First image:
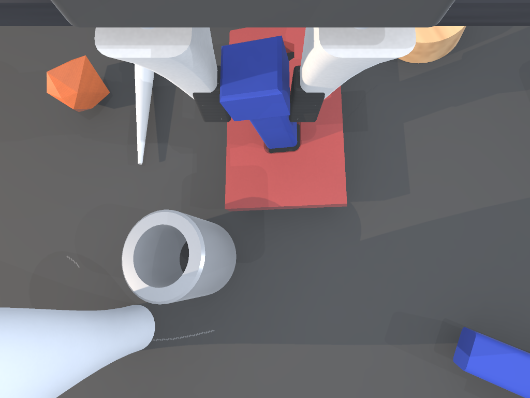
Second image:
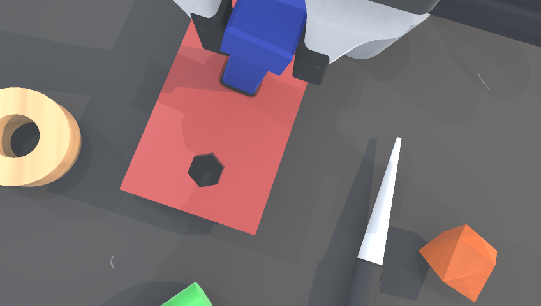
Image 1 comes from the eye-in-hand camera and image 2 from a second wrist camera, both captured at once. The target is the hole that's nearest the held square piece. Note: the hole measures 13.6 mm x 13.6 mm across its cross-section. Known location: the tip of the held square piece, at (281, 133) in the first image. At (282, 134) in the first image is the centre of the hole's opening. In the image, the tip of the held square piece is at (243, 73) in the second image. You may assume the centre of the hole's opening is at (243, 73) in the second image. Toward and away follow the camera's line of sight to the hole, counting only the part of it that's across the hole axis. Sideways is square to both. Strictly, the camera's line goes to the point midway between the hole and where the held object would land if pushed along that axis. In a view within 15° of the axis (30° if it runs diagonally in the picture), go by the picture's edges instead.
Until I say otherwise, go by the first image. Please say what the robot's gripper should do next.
It's lined up and straight, so push it straight in.

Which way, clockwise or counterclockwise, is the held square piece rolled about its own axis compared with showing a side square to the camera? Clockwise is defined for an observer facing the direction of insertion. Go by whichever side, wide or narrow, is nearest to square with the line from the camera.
Clockwise
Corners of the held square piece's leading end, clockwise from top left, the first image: (266, 120), (296, 117), (297, 146), (266, 149)
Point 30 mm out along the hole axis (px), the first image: (263, 95)
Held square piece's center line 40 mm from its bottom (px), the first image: (252, 73)
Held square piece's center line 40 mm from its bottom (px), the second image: (269, 18)
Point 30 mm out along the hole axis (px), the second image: (260, 37)
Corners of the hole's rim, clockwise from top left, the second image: (231, 48), (267, 64), (254, 98), (218, 83)
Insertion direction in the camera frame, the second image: [-0.23, 0.11, 0.97]
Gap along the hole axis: 1 mm
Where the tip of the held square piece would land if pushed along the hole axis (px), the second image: (242, 74)
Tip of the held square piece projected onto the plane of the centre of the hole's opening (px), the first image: (282, 134)

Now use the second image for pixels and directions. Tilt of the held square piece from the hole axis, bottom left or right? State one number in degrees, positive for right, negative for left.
0

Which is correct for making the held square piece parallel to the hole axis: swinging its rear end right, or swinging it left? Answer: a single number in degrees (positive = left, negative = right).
0
